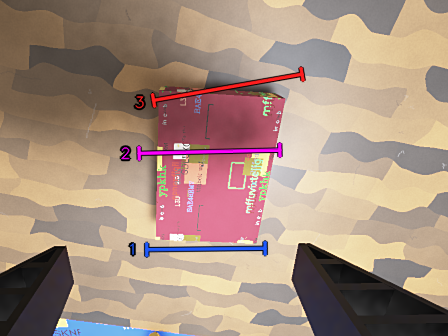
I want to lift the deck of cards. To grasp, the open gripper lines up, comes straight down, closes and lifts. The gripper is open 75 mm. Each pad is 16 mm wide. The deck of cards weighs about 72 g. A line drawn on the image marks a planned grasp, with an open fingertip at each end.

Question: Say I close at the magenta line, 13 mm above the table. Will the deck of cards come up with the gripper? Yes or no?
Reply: Yes
